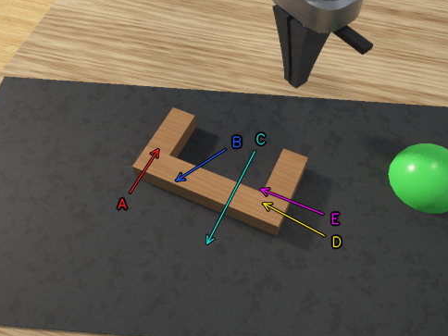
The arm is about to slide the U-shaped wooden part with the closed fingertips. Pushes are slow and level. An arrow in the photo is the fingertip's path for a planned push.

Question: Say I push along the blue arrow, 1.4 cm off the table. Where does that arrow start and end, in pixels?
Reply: From (225, 149) to (176, 180)

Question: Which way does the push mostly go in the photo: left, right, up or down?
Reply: left

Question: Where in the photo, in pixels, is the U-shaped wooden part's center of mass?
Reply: (216, 175)

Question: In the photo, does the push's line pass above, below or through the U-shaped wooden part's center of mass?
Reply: Above it

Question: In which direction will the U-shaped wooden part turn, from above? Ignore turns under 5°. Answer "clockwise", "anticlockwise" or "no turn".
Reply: anticlockwise
